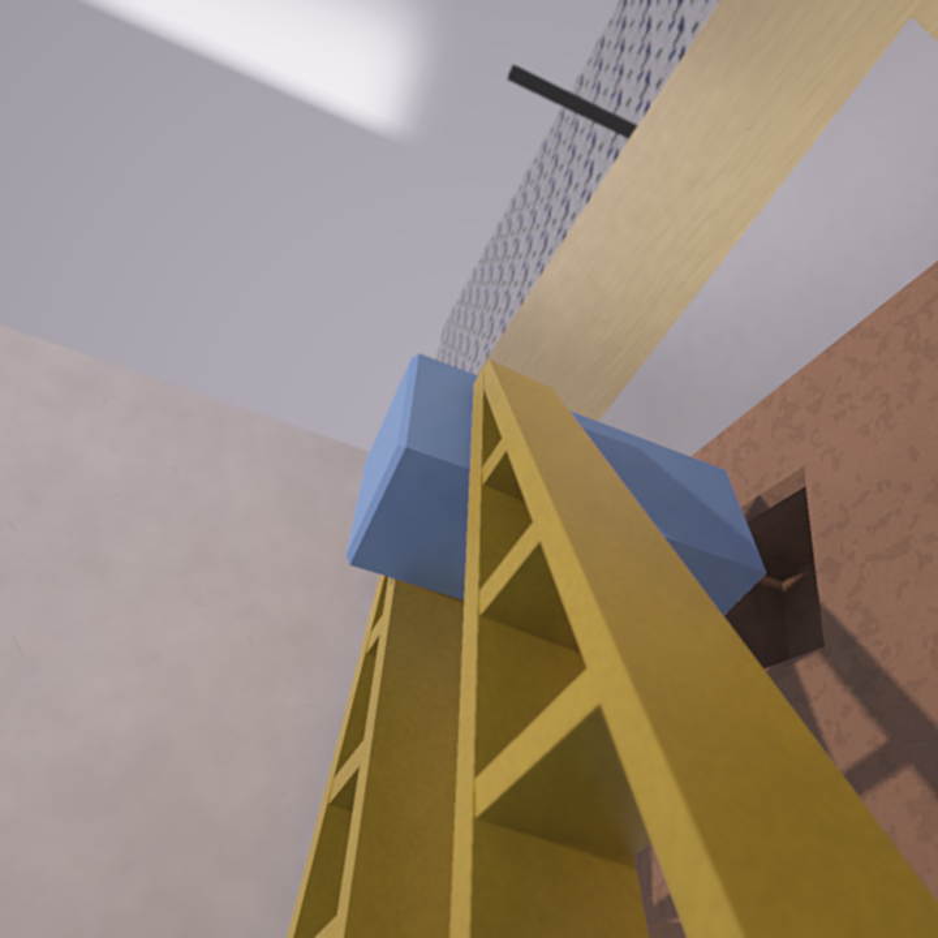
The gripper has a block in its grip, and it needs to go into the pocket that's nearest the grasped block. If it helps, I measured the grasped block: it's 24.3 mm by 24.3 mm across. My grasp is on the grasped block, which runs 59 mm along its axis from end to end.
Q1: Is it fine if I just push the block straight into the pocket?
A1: Not yet. Turn the block 19° clockwise, as seen from its rear end. Then push it straight in.
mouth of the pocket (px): [744, 587]
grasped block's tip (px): [705, 566]
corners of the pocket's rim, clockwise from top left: [693, 546], [796, 481], [813, 643], [695, 687]
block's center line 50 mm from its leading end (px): [434, 473]
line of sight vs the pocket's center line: 55°
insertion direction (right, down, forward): [0.92, 0.32, 0.23]
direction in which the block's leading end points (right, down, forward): [0.92, 0.32, 0.23]
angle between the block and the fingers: 91°
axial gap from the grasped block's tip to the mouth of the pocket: 7.9 mm
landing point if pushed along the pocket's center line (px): [744, 580]
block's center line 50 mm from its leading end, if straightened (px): [434, 473]
